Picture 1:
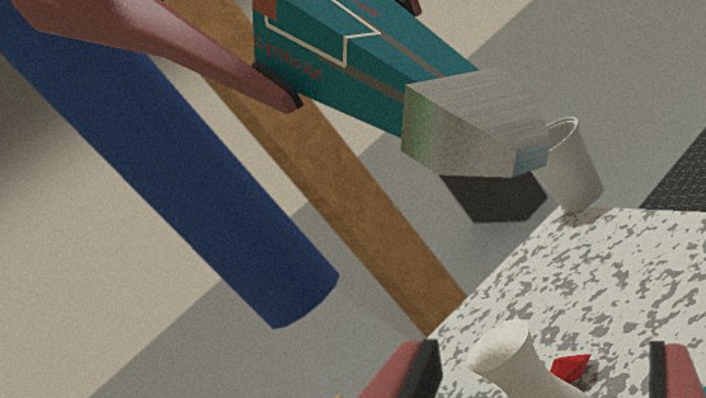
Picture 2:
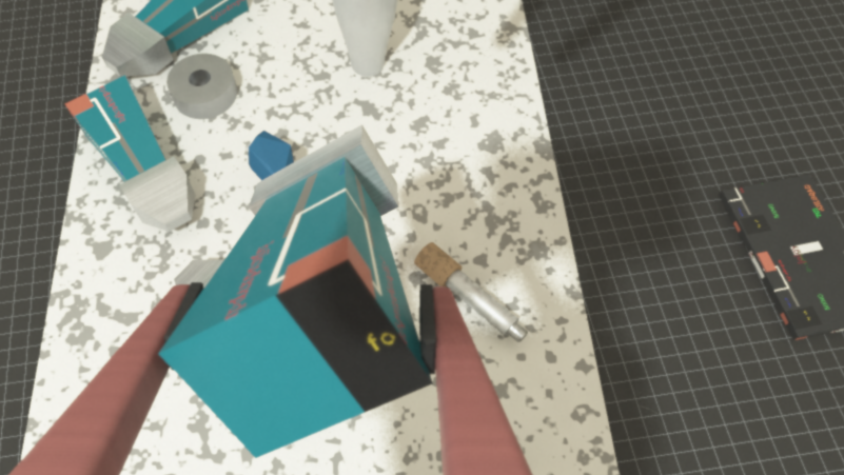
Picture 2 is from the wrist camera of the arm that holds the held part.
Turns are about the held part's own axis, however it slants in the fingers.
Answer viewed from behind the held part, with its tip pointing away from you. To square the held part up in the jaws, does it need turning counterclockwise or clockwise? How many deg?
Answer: clockwise, 29°

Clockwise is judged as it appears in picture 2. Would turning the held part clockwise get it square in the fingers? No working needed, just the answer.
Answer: yes

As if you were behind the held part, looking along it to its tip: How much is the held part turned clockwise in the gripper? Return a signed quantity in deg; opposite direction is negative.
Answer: -29

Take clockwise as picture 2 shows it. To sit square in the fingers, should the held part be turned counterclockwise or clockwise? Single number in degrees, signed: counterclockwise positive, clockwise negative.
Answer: -29
